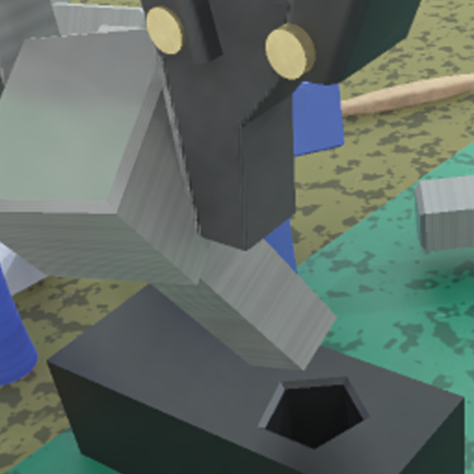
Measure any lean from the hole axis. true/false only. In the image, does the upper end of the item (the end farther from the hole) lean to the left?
true

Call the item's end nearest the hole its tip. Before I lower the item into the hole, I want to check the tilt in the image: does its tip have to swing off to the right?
No

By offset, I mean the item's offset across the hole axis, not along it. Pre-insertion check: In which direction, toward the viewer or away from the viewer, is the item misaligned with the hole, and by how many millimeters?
Away from the viewer, 4.7 mm

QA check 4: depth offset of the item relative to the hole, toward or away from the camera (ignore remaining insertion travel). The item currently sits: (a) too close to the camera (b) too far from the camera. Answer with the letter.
b

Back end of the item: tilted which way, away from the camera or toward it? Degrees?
Toward the camera, 22°

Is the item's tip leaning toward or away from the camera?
It's leaning away from the camera.

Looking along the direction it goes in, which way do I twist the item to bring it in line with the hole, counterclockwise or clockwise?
Twist it 12° clockwise.

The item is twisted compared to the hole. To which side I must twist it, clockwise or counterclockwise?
Clockwise

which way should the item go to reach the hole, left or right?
right
